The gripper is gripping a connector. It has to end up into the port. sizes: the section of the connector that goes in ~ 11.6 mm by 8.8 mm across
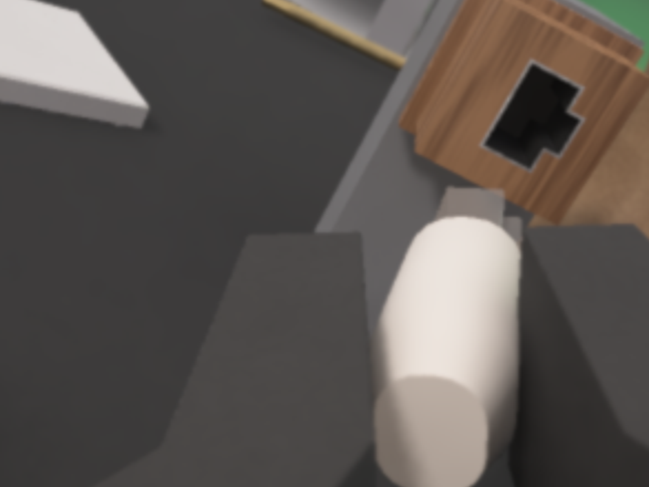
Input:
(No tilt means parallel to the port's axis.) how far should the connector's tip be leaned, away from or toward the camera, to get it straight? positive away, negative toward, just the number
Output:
-5°
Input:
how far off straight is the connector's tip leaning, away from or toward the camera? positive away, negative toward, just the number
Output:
+5°
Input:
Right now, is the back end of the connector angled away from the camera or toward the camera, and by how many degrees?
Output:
Toward the camera, 5 degrees
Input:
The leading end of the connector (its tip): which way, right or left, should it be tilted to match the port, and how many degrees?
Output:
Left, 6°
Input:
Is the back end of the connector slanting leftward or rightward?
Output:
It slants leftward.
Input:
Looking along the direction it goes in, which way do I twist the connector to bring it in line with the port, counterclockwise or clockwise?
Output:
Twist it 28° clockwise.
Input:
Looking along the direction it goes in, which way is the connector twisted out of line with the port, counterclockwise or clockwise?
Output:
It's twisted 28° counterclockwise out of line.
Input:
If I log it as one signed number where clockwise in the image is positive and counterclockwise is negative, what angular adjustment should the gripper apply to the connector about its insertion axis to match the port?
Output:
28°
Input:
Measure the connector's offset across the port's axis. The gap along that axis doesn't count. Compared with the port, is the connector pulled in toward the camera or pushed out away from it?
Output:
Pushed out
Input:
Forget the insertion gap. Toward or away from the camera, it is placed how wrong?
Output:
Too far away from the camera
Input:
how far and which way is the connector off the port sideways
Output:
10.2 mm left
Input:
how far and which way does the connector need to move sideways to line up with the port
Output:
10.2 mm right
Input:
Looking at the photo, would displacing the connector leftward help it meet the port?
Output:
No
